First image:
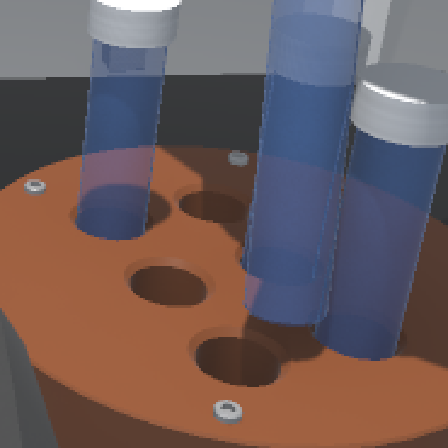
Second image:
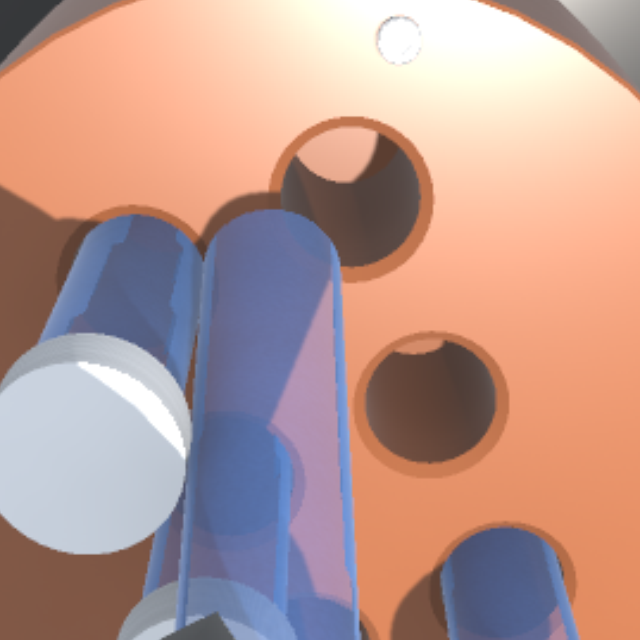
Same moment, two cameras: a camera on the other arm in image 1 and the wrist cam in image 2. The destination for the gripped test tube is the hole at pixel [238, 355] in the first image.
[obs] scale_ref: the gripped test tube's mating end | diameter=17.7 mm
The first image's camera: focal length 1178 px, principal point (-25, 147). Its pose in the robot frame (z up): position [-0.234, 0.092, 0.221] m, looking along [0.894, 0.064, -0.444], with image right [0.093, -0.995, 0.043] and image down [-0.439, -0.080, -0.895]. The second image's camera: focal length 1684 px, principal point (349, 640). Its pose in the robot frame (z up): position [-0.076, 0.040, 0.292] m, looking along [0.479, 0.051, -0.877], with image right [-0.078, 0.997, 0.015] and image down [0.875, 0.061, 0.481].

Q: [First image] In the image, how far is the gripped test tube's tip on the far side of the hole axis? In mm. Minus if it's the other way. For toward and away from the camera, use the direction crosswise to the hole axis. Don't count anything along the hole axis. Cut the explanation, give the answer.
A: 9.7

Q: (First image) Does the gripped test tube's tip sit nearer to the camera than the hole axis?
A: No

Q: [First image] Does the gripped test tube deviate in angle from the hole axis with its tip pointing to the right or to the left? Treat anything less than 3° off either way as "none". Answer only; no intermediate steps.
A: Right

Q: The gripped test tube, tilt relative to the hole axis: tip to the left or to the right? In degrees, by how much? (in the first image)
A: 4° right

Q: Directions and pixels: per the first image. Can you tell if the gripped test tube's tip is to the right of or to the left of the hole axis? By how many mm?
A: 7.8 mm right

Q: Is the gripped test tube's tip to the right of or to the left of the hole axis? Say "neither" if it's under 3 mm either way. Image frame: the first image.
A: Right

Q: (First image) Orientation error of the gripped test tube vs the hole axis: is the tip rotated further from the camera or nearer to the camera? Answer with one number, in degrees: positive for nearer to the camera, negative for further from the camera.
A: 10

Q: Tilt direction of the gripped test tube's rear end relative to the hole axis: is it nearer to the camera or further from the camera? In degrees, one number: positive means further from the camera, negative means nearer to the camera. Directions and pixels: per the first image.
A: 10

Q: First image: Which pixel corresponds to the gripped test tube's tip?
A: (284, 311)

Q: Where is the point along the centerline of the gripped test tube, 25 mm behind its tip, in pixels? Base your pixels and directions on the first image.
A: (296, 203)

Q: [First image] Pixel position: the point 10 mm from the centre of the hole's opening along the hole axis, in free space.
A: (245, 316)

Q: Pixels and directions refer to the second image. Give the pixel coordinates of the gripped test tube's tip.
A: (272, 269)

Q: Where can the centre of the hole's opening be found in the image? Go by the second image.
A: (350, 201)

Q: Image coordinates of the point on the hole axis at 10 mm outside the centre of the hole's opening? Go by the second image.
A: (352, 221)

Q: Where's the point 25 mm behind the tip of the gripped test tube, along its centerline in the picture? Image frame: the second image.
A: (270, 369)

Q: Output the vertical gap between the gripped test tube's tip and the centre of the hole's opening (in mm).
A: 7.1

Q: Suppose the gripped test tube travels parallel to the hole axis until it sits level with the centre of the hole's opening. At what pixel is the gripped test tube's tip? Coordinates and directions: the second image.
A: (273, 254)

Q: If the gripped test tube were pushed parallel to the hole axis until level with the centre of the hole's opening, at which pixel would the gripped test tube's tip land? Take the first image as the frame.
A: (279, 338)

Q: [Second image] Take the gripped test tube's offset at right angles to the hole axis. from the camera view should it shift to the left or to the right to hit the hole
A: to the right

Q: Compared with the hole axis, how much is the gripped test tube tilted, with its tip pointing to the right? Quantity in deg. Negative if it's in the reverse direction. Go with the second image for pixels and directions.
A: -1
